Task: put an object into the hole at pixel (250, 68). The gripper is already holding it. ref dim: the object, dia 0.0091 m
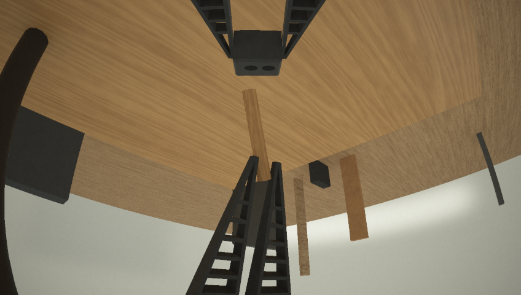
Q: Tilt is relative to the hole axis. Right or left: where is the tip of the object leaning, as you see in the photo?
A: left

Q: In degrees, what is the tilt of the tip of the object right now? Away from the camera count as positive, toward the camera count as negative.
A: -7°

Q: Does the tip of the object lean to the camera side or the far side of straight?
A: It leans to the camera side, by 7°.

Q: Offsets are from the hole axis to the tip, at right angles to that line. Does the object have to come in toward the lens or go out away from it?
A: out

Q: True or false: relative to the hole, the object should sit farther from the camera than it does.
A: True

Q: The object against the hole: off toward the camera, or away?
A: toward the camera

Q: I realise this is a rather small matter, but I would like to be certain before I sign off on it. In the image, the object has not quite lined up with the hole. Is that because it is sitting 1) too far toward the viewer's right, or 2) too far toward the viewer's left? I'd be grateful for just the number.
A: 2
